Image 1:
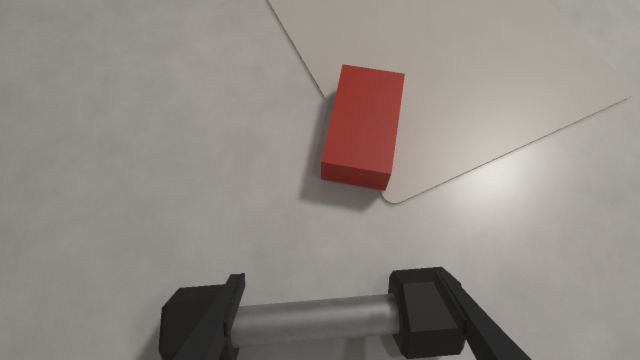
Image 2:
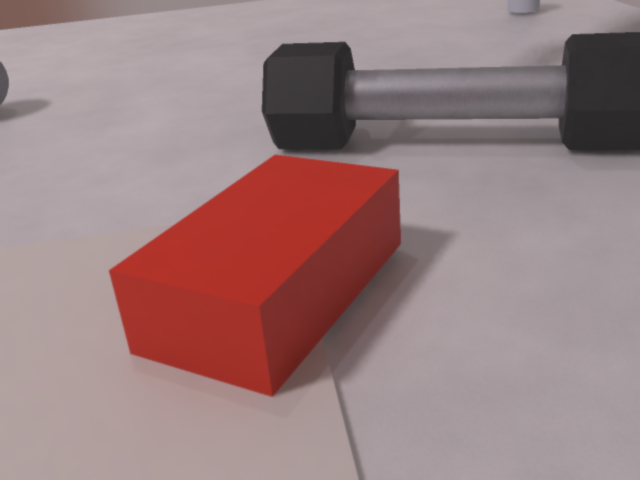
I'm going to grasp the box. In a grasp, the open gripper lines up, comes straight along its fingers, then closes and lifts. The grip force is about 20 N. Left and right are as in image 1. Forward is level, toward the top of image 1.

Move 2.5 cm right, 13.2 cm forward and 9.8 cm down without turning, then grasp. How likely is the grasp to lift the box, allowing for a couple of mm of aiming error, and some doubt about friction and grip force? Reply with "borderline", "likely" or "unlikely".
likely
